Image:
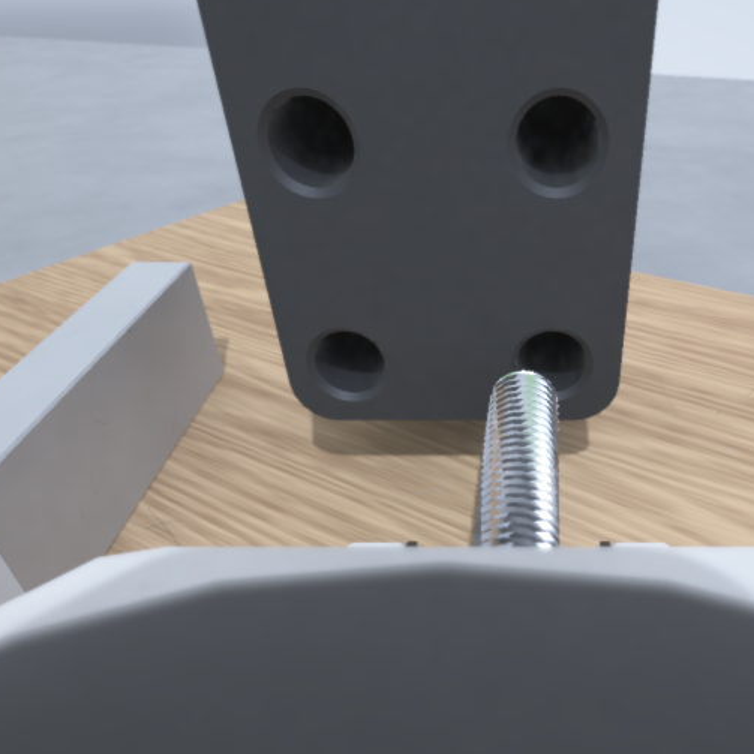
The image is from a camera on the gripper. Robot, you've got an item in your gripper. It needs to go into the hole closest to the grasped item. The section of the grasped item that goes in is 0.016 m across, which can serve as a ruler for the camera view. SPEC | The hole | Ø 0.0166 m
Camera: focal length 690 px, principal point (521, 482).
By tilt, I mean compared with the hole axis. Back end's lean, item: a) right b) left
b

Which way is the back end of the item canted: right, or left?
It's canted left.

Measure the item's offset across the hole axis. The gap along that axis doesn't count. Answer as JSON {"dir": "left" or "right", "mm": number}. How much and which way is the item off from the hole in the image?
{"dir": "left", "mm": 7}

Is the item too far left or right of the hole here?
left

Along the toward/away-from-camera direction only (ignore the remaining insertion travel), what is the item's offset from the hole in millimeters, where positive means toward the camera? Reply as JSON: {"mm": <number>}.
{"mm": -4}

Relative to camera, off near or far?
Far
